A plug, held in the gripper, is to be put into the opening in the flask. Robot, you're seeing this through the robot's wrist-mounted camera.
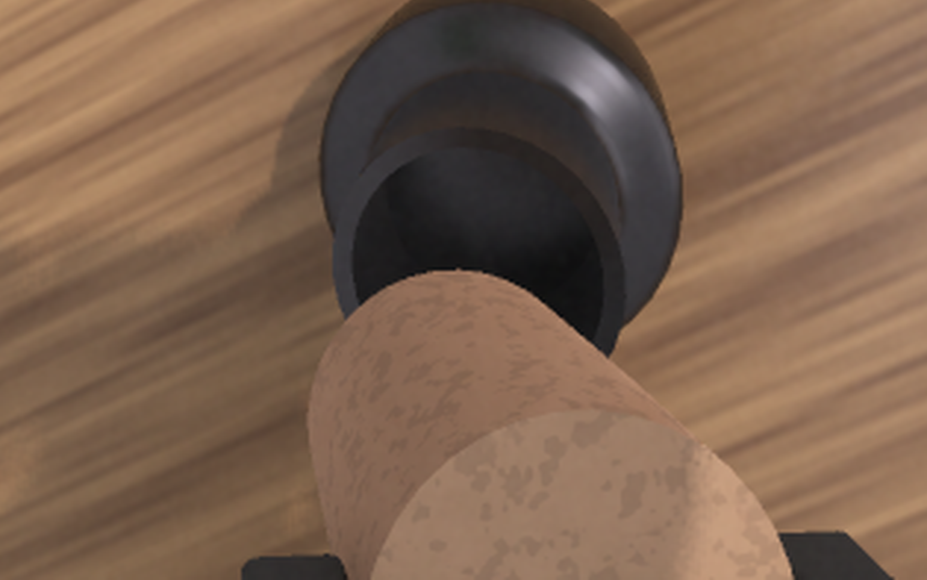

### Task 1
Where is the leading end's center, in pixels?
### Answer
[452, 419]

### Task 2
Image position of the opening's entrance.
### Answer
[474, 273]

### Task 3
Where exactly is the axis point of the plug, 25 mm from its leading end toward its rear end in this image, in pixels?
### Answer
[529, 550]

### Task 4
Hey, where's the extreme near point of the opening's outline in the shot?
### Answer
[499, 152]

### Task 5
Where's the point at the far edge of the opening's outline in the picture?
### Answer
[450, 395]

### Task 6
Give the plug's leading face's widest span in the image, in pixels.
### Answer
300 px

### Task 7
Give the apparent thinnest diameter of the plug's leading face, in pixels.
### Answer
283 px

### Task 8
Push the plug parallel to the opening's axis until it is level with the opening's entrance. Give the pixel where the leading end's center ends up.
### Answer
[482, 266]

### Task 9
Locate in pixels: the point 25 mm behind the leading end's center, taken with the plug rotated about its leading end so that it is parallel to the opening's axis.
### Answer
[427, 542]

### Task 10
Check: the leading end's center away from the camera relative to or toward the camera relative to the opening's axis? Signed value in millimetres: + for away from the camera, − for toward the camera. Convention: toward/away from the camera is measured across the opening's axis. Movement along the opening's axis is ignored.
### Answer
-1.2

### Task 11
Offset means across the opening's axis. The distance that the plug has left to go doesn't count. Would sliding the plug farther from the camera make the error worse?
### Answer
No

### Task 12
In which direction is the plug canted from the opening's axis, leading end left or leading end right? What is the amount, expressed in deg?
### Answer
Left, 20°

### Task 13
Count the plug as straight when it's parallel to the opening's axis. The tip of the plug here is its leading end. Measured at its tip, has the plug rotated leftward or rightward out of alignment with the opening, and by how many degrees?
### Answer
Leftward, 20°

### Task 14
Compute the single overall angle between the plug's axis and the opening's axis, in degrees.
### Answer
20°
